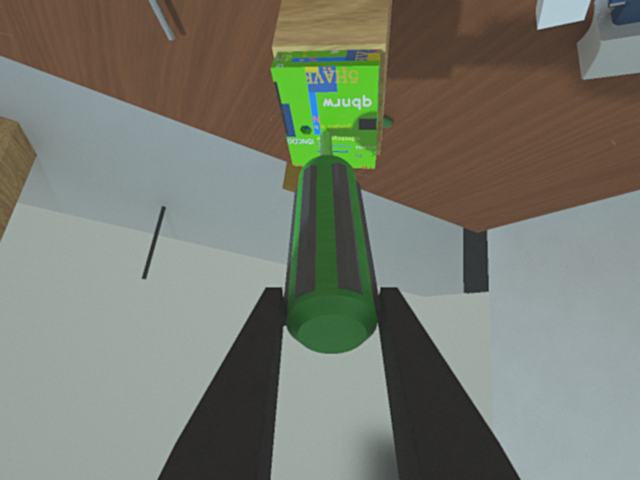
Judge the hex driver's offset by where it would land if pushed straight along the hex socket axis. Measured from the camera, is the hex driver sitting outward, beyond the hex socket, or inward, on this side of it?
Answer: Inward

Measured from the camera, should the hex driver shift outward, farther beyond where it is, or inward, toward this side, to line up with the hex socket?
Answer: Outward

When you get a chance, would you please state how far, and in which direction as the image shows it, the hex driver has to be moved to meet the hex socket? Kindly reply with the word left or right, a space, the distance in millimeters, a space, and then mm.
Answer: left 10 mm

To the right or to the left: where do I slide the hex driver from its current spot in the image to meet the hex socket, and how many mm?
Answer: To the left, 10 mm

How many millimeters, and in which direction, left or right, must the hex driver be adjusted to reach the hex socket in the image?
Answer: 10 mm, left

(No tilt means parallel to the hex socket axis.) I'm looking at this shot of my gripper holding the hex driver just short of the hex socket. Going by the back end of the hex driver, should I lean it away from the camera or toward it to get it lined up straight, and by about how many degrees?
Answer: Away from the camera, 17°

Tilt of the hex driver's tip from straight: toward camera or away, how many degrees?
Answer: Away, 17°

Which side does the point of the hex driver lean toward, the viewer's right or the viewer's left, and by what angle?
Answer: The viewer's left, 5°
